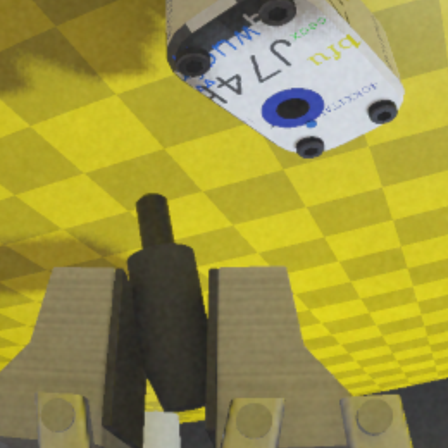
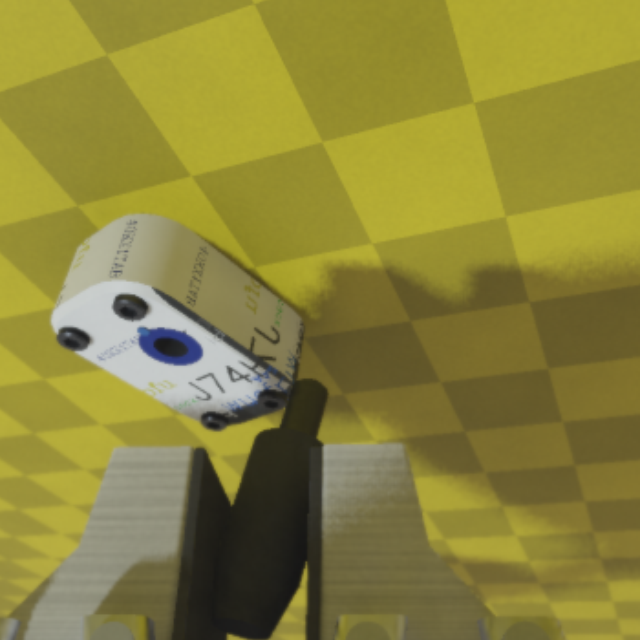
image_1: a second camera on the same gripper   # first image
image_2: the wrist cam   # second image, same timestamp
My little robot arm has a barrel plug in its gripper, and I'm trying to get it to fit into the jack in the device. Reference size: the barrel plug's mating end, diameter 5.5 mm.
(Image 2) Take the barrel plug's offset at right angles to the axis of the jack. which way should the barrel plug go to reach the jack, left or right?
left
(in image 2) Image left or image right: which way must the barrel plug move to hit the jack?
Image left
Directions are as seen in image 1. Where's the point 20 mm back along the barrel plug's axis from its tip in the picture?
(169, 310)
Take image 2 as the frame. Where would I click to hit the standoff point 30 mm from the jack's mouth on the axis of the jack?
(125, 518)
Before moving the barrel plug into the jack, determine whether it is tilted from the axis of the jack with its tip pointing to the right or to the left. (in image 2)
right
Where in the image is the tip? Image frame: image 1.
(150, 198)
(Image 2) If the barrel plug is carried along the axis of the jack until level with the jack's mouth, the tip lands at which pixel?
(319, 327)
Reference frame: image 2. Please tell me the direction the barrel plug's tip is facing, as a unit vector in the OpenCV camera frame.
[0.22, -0.77, 0.60]
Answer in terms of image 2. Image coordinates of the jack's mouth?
(170, 347)
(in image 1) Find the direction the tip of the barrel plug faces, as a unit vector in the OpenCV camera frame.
[-0.20, -0.87, 0.45]
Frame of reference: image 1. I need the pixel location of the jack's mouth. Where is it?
(292, 108)
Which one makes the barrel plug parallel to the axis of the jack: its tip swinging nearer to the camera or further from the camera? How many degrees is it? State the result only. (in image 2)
1.4° nearer
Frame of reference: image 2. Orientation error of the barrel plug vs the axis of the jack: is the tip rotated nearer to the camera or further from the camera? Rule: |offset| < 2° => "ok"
ok
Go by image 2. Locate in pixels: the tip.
(311, 386)
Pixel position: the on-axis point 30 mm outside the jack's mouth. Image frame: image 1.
(320, 273)
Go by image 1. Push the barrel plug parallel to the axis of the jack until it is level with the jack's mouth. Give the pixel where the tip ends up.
(150, 146)
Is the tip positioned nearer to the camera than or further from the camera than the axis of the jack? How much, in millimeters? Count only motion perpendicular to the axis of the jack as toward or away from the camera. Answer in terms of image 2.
13.6 mm nearer
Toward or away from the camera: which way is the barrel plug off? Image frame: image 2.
Toward the camera
